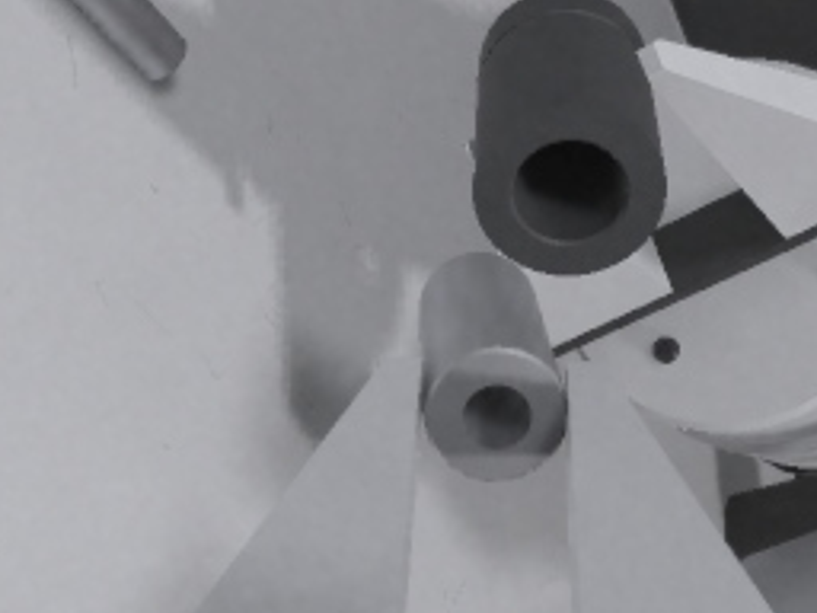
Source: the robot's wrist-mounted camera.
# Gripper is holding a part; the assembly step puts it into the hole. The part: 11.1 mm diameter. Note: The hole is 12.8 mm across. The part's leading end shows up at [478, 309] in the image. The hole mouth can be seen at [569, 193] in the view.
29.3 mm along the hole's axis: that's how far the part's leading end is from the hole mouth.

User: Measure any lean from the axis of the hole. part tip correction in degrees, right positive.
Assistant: 5

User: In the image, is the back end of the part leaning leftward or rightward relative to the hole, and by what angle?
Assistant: Rightward, 5°

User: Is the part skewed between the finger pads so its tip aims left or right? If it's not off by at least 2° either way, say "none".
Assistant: left

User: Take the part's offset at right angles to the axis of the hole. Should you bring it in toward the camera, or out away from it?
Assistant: Out away from it

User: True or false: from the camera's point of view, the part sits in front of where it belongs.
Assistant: True

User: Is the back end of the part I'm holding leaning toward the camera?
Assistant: Yes.

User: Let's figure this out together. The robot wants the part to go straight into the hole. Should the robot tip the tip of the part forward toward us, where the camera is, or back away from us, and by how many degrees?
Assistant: Forward toward us, 17 degrees.

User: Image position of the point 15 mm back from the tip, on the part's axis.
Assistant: [487, 363]

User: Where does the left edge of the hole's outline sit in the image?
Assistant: [512, 194]

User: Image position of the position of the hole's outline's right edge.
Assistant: [626, 193]

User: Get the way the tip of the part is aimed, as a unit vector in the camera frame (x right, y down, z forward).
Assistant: [-0.08, -0.41, 0.91]

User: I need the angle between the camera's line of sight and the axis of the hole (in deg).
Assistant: 30

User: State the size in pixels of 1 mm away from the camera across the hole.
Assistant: 7.9

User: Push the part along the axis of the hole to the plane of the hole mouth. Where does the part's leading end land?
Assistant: [484, 157]
